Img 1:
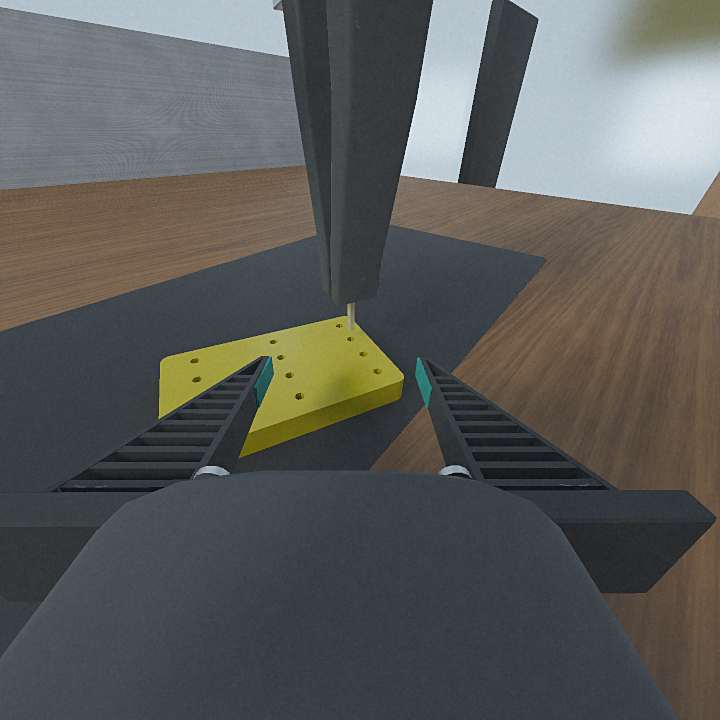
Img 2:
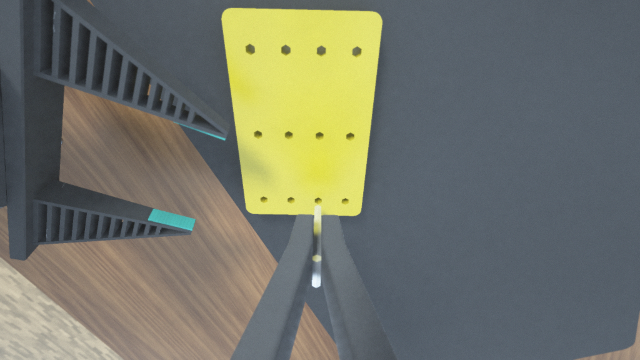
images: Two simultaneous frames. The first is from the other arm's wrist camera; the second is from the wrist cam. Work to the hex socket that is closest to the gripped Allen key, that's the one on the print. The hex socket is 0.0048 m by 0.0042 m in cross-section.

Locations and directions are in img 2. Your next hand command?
It's lined up and straight, so push it straight in.
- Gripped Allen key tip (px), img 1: x=351, y=329
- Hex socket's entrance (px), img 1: x=350, y=339
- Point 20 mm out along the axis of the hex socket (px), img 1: x=350, y=307
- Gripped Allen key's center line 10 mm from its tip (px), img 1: x=351, y=313
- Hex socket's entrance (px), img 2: x=318, y=200
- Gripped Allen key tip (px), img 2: x=318, y=207
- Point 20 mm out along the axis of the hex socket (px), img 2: x=317, y=222
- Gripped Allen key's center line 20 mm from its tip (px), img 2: x=317, y=230
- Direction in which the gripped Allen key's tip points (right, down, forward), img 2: [0.01, -0.50, 0.86]
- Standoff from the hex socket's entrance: 6.7 mm
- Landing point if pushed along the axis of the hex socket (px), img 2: x=318, y=201
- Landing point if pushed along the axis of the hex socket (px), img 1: x=351, y=339
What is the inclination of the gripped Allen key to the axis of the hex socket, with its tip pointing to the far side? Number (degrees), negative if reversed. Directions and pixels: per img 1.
0
